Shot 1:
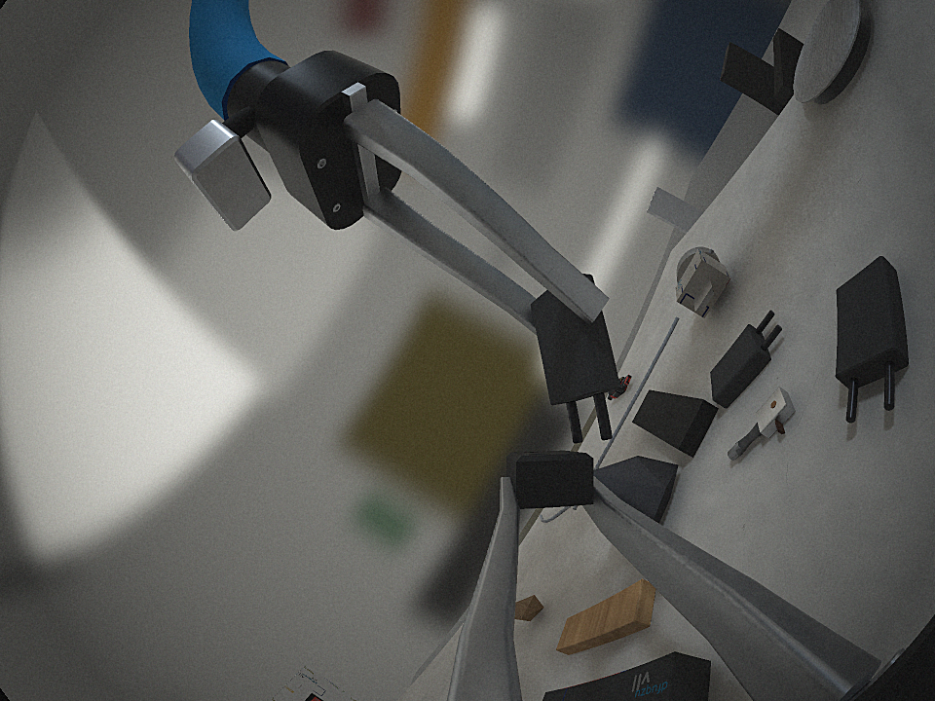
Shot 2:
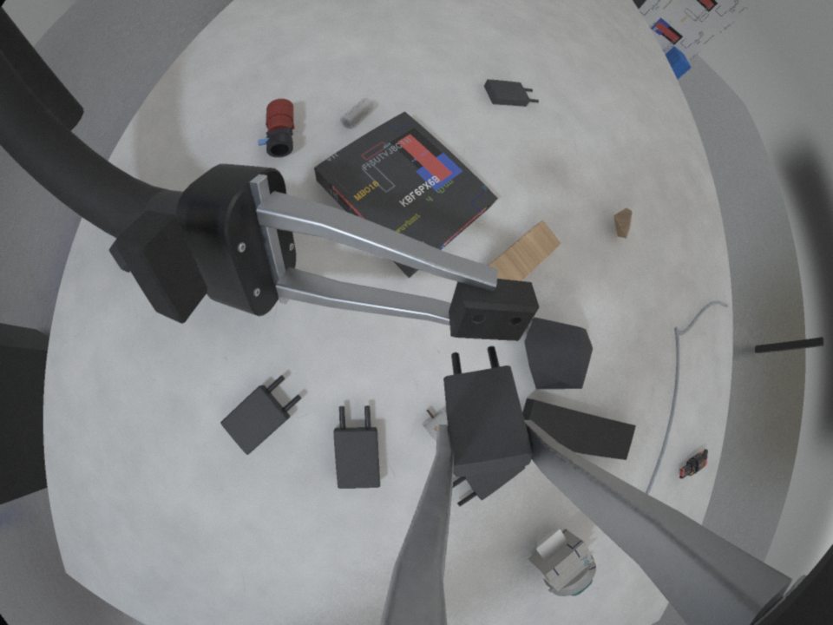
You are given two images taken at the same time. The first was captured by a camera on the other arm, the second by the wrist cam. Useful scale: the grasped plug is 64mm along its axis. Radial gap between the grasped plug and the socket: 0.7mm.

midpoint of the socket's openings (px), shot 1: [534, 453]
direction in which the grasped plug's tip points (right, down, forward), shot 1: [0.16, 0.96, -0.24]
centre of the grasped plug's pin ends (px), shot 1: [591, 441]
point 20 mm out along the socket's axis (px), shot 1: [533, 403]
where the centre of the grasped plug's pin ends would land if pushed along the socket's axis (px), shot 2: [472, 344]
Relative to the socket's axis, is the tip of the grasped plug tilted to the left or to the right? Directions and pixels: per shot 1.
right
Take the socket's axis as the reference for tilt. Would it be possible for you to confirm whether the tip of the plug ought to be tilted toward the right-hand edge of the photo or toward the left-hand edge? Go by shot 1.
It ought to be tilted toward the left-hand edge.
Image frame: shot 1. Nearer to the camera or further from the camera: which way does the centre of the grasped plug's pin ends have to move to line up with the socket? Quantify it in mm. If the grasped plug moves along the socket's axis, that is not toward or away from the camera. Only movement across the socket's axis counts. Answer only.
further, 2 mm
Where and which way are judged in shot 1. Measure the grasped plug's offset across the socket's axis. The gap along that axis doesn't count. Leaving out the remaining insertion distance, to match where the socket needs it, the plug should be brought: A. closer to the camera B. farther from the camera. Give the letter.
B
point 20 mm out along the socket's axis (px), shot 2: [504, 356]
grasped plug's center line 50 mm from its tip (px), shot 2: [487, 438]
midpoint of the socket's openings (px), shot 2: [497, 320]
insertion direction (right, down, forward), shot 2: [-0.01, -0.77, 0.63]
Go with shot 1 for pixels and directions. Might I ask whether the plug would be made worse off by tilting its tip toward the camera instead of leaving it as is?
No
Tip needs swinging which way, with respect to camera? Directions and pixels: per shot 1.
Toward the camera.
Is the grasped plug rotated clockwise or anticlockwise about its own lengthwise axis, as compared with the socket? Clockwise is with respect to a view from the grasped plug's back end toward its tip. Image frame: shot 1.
anticlockwise
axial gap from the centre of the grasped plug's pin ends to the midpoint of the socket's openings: 4 mm
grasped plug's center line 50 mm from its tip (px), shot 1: [567, 320]
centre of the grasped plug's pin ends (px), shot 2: [473, 351]
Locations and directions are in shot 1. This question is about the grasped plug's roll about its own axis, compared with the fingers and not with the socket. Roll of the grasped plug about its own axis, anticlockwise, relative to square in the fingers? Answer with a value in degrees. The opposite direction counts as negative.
+12
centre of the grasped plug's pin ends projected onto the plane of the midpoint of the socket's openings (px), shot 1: [592, 451]
